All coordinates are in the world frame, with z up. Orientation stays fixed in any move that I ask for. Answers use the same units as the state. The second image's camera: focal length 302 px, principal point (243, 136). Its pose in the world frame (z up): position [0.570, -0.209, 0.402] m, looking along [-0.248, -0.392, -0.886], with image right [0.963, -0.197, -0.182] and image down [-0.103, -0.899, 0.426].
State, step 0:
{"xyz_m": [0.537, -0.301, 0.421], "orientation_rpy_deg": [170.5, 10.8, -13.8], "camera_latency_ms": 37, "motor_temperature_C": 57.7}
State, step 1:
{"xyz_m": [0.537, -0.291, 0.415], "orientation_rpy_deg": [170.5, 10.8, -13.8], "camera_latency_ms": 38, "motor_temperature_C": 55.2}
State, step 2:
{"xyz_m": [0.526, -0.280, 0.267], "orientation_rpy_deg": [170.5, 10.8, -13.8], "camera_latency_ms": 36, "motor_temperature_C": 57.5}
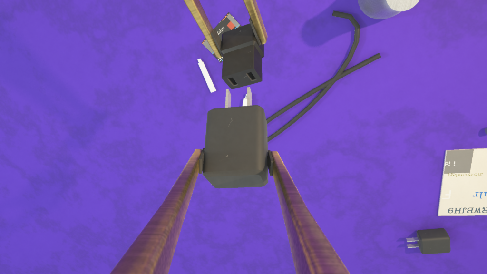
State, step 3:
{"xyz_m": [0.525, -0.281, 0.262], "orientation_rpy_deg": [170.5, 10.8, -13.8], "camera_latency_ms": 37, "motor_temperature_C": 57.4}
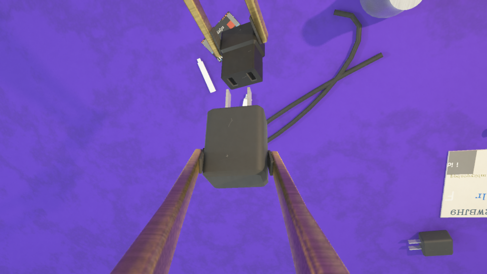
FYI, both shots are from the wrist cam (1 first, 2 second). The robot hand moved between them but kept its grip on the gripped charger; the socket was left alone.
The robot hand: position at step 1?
[0.537, -0.291, 0.415]
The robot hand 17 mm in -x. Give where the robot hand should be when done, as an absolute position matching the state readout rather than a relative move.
[0.508, -0.281, 0.262]
